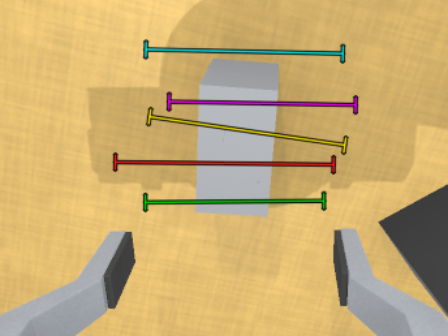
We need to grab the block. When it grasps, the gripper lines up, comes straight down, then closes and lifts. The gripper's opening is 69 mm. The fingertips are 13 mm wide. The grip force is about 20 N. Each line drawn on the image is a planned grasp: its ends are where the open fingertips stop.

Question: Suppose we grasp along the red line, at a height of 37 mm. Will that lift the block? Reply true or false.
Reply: false
